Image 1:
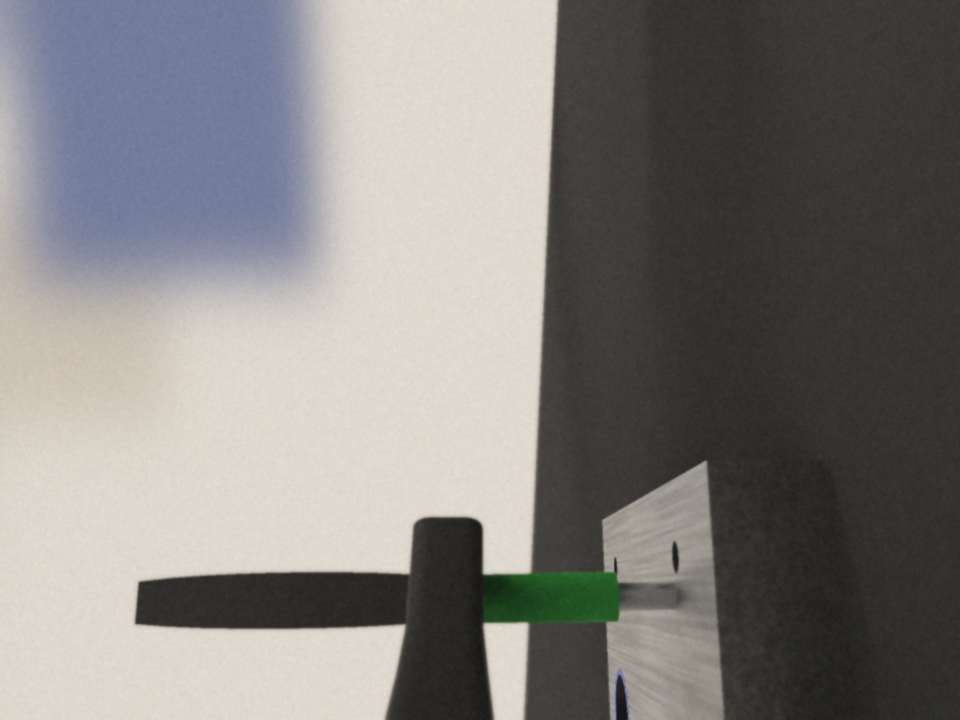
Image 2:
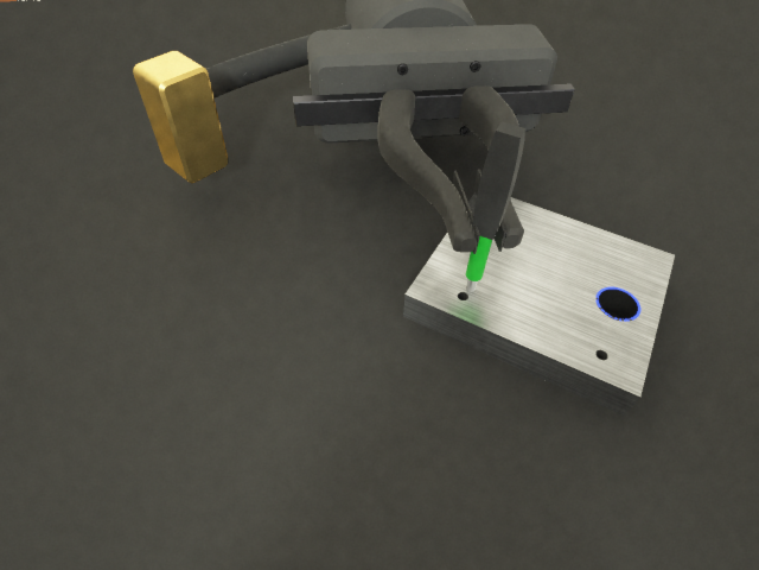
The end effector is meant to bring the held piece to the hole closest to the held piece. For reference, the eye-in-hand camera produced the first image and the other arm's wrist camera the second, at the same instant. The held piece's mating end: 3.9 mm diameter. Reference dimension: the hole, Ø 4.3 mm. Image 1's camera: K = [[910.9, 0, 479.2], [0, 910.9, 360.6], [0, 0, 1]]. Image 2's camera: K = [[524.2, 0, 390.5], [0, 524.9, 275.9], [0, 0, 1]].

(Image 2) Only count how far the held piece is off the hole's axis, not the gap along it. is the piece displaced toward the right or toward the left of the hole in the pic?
toward the right

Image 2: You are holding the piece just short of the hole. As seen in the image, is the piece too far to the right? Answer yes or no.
Yes

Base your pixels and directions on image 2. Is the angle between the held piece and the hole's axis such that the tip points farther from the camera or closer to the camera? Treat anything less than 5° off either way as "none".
none

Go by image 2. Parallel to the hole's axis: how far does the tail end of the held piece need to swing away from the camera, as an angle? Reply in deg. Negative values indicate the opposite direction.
-0.3

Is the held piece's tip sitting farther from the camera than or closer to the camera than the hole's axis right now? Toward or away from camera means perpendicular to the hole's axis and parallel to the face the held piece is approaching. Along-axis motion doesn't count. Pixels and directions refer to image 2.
Farther

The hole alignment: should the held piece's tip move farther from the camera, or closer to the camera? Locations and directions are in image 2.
Closer

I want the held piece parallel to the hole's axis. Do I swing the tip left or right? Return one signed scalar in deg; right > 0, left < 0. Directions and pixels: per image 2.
0.7

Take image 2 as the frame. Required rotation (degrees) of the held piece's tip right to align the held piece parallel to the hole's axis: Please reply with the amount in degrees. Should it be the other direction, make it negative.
0.7
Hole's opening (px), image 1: [675, 557]
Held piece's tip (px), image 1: [674, 595]
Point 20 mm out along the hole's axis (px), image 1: [536, 558]
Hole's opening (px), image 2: [462, 296]
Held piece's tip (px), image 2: [470, 288]
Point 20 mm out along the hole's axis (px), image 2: [470, 263]
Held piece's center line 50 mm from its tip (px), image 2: [494, 195]
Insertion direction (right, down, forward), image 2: [-0.04, 0.66, 0.75]
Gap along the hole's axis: 0.02 cm
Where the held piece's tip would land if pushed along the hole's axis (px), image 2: [470, 288]
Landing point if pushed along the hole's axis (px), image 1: [675, 595]
